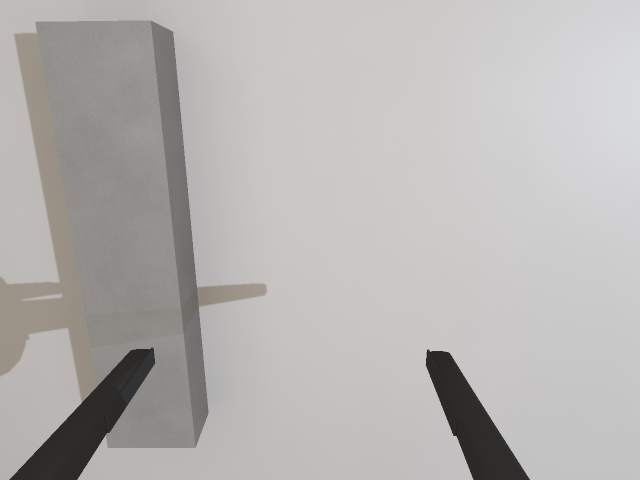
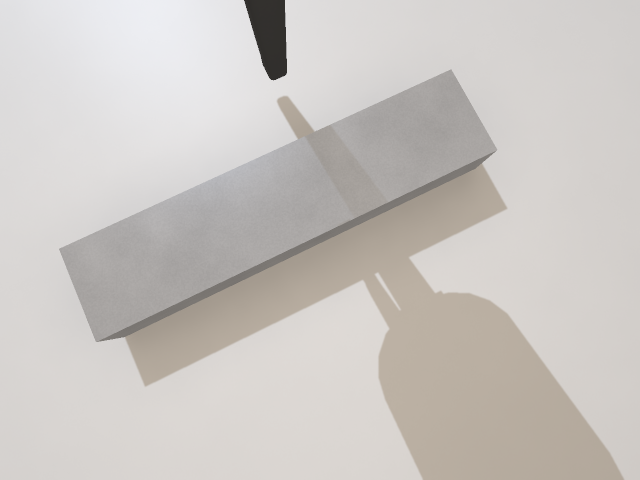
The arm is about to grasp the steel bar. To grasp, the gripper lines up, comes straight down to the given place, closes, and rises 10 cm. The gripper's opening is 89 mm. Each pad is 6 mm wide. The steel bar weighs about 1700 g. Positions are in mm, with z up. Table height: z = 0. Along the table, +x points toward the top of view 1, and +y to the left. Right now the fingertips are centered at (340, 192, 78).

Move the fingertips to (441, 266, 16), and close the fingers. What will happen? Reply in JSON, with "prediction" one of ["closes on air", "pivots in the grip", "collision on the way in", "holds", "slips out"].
{"prediction": "pivots in the grip"}
